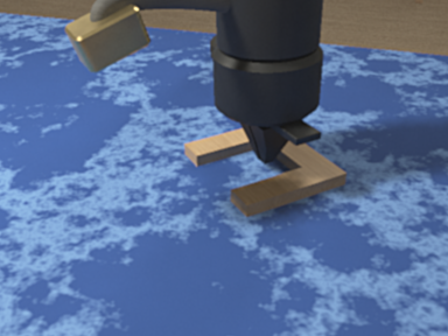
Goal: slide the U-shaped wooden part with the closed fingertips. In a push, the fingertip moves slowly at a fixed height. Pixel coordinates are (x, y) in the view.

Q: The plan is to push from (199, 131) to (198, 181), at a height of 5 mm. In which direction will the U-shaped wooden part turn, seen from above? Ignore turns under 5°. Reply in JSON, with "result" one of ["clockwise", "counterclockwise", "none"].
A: {"result": "counterclockwise"}
